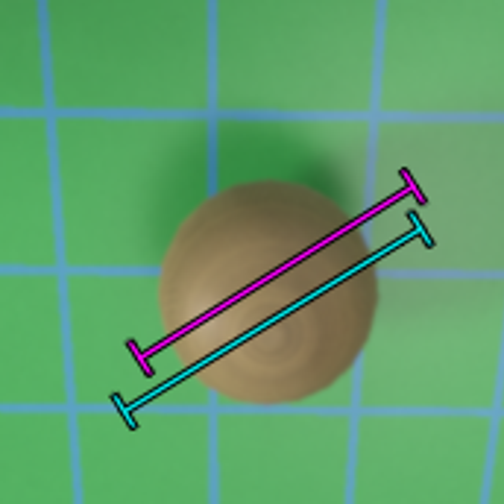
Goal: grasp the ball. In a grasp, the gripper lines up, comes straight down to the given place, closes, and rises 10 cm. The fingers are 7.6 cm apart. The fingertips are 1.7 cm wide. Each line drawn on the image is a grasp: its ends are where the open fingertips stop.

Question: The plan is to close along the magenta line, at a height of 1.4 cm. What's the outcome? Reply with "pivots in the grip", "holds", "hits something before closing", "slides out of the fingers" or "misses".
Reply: holds
